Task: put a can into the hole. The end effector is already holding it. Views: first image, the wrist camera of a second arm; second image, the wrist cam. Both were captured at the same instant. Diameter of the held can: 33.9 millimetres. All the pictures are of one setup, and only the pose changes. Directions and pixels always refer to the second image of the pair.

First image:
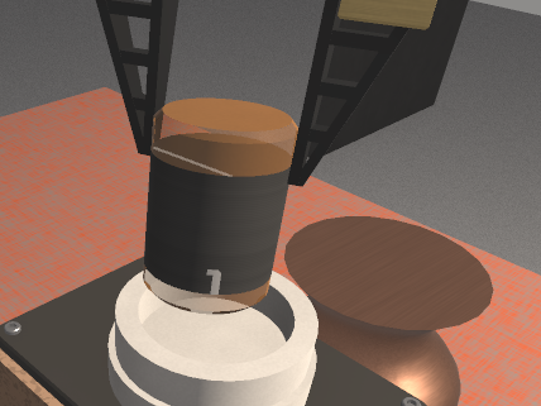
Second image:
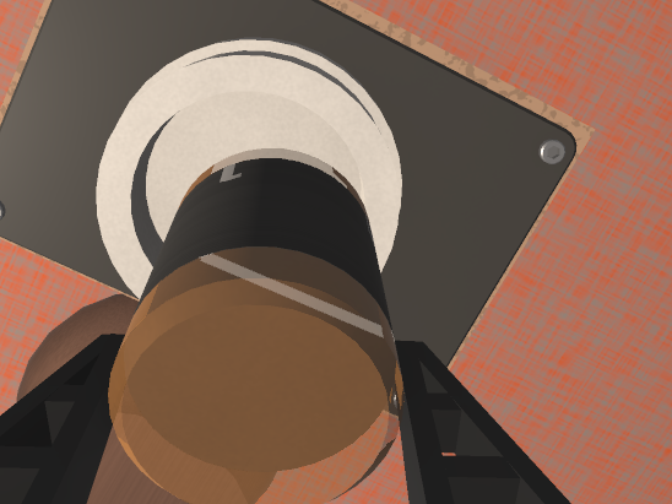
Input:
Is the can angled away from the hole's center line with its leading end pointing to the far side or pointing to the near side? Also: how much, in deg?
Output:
Near side, 7°
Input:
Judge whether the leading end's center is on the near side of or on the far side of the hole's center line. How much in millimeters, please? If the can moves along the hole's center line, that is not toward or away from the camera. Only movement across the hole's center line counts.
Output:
Far side, 2 mm

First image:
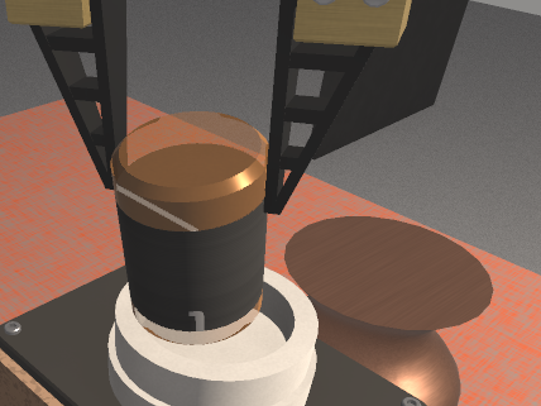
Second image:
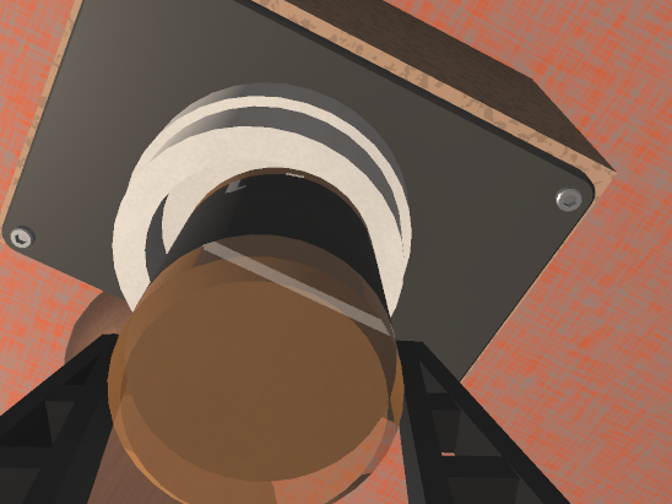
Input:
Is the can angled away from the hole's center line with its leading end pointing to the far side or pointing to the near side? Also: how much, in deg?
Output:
Far side, 9°
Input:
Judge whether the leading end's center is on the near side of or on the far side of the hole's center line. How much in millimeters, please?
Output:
Near side, 6 mm

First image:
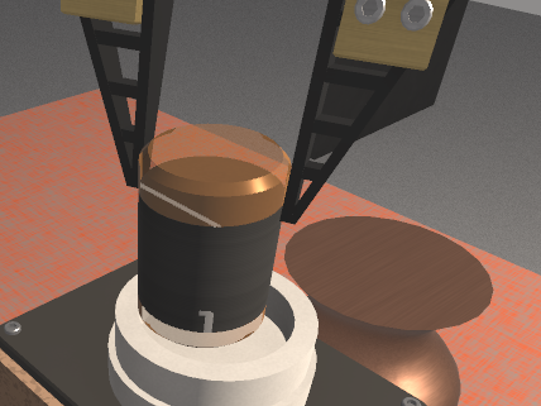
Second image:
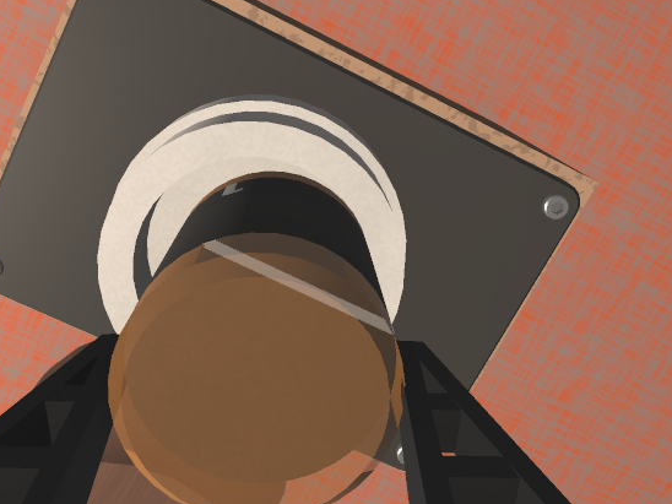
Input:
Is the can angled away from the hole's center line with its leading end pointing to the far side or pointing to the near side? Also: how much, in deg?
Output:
Far side, 1°
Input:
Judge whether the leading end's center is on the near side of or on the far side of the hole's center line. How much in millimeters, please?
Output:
Near side, 3 mm

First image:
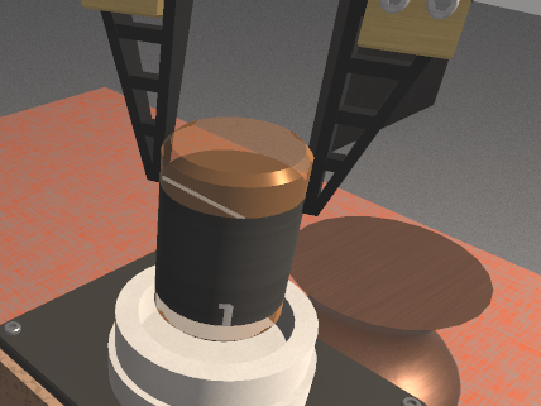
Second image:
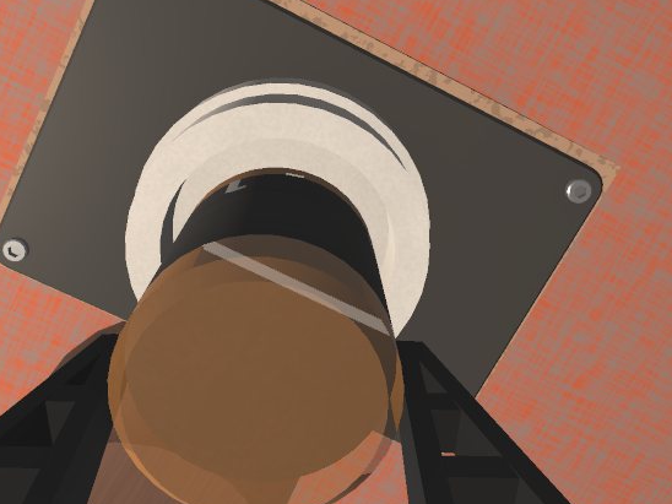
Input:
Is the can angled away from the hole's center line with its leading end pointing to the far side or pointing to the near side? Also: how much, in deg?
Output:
0°
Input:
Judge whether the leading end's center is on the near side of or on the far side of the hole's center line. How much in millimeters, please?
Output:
0 mm

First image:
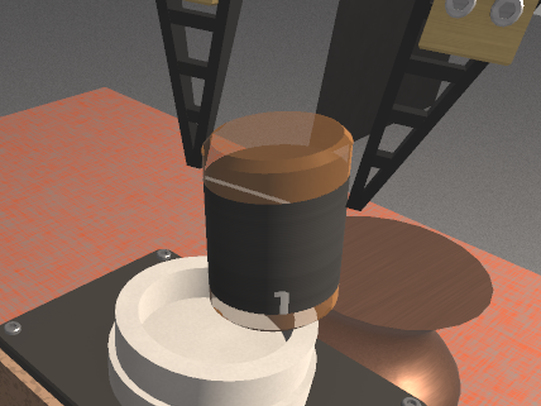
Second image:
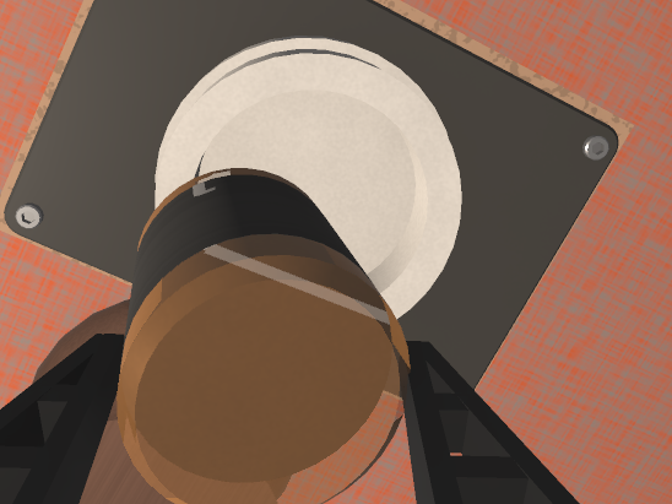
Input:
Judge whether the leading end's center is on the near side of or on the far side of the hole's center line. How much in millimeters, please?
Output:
Far side, 9 mm

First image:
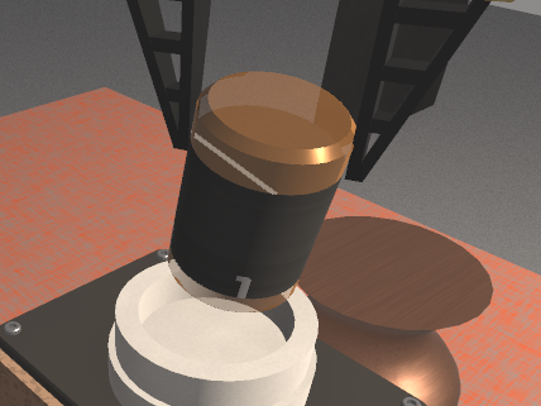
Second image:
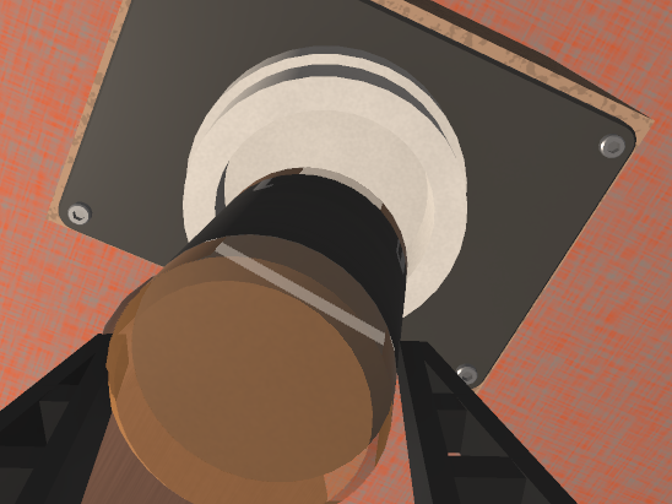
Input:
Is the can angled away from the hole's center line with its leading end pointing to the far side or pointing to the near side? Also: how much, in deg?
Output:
Far side, 5°
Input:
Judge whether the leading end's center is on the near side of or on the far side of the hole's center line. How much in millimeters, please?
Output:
Far side, 3 mm
